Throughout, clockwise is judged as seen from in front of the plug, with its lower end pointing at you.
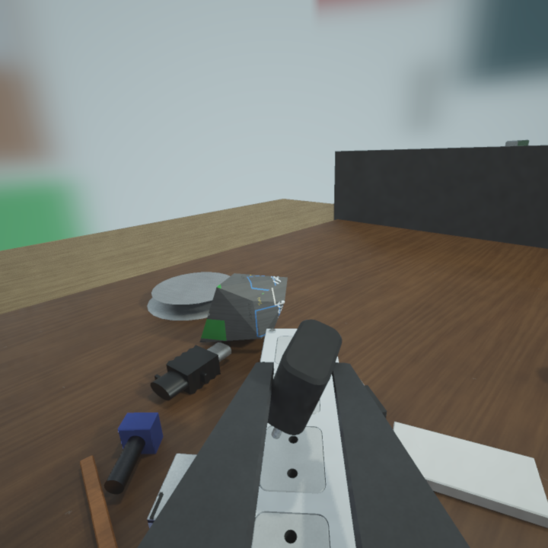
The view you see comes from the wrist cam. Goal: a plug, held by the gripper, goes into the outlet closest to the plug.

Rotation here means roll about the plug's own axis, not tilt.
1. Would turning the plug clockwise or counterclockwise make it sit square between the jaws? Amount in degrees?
Clockwise, 18°
